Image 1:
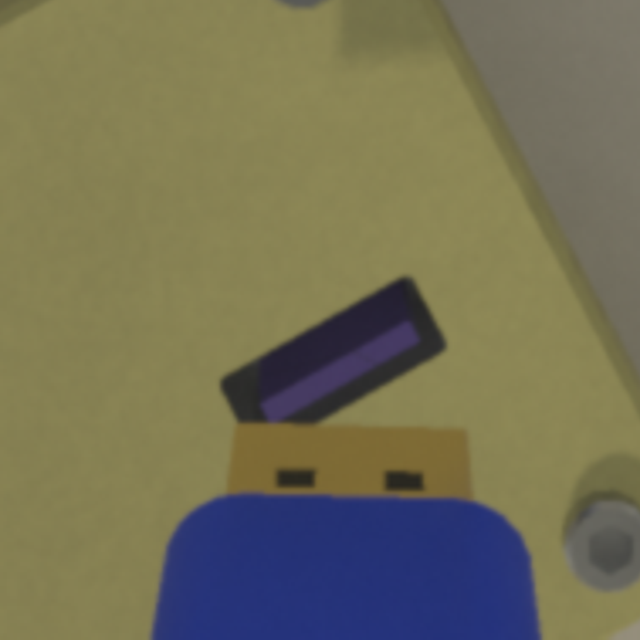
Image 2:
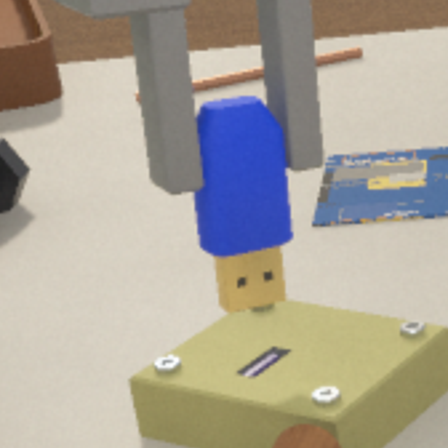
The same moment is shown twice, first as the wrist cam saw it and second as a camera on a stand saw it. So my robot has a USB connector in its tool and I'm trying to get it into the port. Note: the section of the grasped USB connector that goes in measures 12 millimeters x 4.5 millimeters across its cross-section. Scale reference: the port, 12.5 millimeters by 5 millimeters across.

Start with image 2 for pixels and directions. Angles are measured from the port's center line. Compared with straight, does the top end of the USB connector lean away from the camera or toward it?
away

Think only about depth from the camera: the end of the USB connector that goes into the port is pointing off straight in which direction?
Toward the camera

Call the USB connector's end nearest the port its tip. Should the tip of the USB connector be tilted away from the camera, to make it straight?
Yes

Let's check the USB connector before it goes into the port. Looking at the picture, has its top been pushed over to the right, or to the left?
Right

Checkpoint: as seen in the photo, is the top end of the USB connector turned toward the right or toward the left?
right

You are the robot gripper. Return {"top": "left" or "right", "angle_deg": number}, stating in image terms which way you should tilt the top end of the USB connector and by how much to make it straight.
{"top": "left", "angle_deg": 3}

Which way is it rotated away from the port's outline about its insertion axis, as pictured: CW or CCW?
CW
